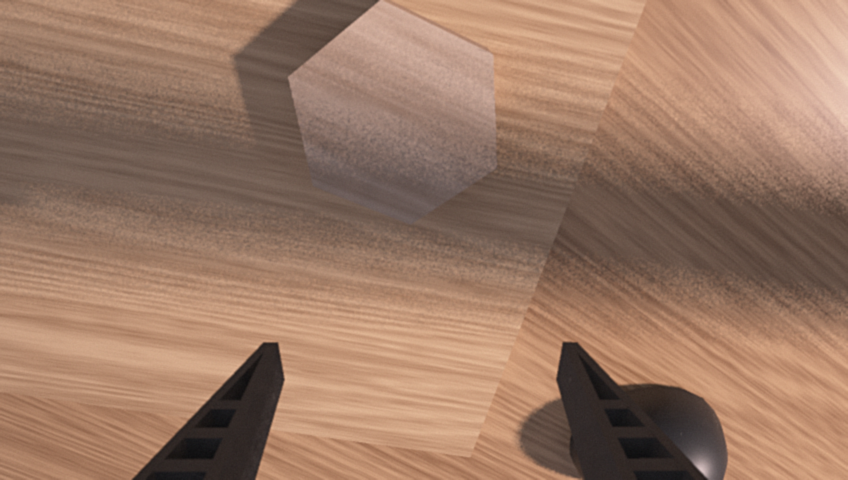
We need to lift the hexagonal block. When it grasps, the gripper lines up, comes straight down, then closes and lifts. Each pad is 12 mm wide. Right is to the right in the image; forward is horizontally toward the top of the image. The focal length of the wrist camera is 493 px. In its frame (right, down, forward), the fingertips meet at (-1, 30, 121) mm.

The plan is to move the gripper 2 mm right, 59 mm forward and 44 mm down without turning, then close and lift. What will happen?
The fingers miss it, and close on air.

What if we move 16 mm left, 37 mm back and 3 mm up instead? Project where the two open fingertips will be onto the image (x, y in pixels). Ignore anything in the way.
(240, 470) and (487, 470)

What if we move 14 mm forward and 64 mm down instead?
(322, 201) and (518, 201)

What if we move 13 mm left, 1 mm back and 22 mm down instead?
(254, 309) and (492, 309)

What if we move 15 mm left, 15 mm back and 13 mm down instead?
(246, 368) and (486, 368)
